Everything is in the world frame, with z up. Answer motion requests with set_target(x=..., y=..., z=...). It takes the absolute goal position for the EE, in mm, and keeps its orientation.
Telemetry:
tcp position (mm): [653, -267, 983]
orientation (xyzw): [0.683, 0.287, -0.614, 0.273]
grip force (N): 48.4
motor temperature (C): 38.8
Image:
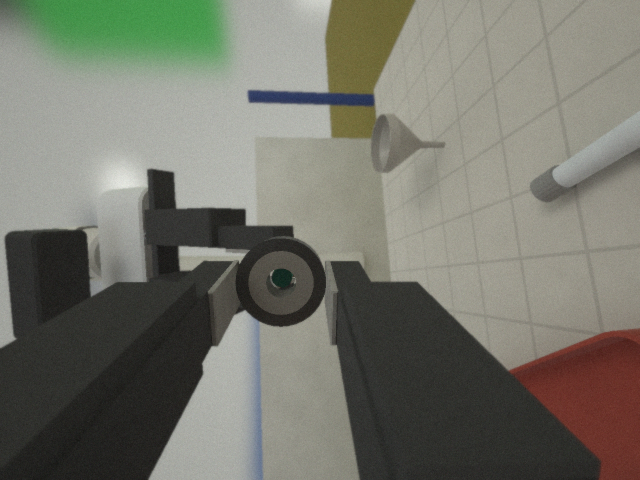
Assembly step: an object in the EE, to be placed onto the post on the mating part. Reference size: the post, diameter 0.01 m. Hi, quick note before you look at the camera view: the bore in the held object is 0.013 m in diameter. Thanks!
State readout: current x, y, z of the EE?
[653, -267, 983]
